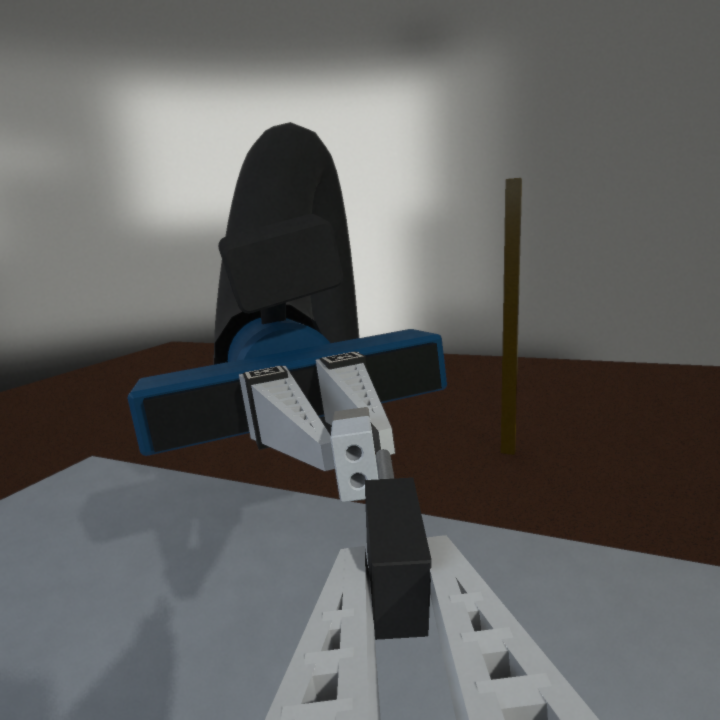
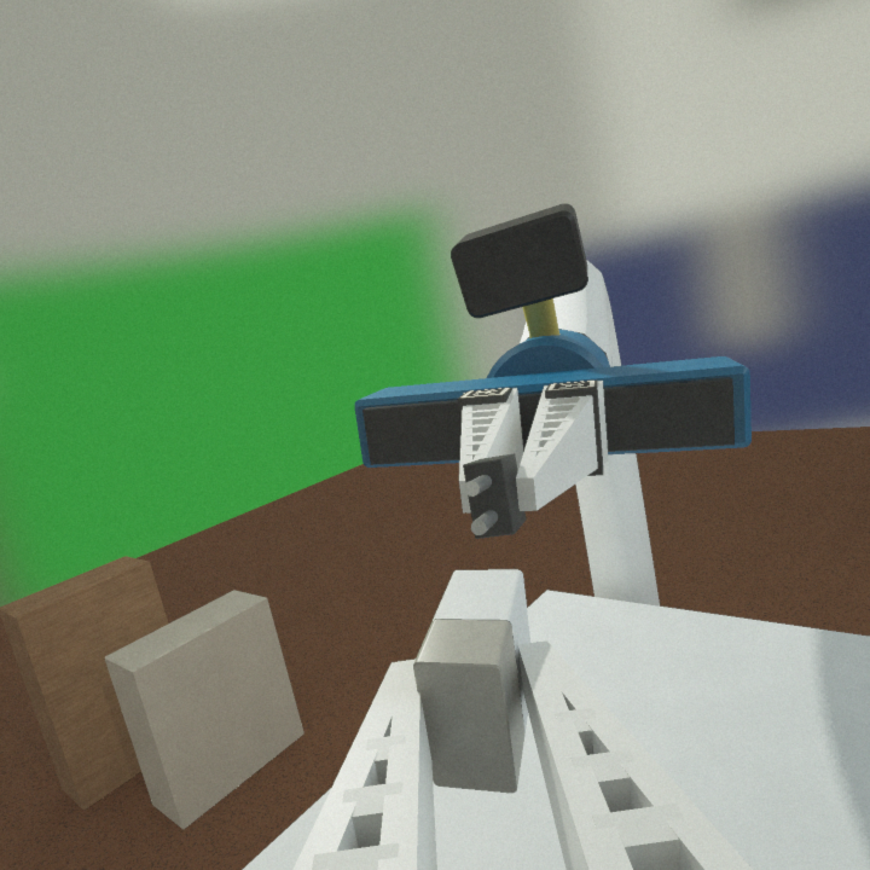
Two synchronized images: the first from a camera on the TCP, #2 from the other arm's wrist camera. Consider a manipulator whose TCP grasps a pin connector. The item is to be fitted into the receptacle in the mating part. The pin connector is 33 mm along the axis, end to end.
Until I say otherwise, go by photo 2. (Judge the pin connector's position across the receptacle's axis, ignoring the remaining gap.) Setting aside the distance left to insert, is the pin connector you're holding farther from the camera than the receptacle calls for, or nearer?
Nearer
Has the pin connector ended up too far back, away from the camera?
No
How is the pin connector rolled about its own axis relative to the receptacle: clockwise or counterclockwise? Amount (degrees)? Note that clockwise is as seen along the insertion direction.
clockwise, 5.8 degrees
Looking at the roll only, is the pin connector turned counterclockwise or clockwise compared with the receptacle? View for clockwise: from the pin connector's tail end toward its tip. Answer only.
clockwise
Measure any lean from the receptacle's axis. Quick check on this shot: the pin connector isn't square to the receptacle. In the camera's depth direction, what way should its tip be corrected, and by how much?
Away from the camera, 13.1°
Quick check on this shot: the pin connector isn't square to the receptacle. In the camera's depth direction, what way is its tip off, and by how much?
Toward the camera, 13.1°
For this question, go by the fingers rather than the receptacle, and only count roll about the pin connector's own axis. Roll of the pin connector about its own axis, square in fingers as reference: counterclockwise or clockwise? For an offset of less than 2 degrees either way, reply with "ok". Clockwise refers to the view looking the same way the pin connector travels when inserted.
clockwise
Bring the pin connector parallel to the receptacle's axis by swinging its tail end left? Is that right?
yes
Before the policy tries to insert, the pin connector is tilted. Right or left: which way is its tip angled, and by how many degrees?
Left, 6.5 degrees
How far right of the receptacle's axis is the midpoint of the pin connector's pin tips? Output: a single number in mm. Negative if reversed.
-10.1
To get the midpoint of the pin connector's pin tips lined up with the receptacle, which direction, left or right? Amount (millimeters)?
right, 10.1 mm
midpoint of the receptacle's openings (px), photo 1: [355, 467]
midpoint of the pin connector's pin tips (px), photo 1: [383, 470]
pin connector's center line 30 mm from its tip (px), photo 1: [399, 585]
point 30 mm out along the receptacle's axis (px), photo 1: [357, 523]
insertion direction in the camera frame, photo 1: [-0.02, -0.18, 0.98]
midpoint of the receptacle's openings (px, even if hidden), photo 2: [494, 622]
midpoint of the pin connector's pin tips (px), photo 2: [475, 508]
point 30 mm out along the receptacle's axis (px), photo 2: [516, 540]
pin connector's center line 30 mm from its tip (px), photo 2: [501, 490]
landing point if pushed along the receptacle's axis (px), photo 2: [445, 571]
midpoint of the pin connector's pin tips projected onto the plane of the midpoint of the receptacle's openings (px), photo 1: [376, 431]
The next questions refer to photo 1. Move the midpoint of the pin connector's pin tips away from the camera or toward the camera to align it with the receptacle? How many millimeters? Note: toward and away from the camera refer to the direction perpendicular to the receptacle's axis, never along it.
away, 9.6 mm
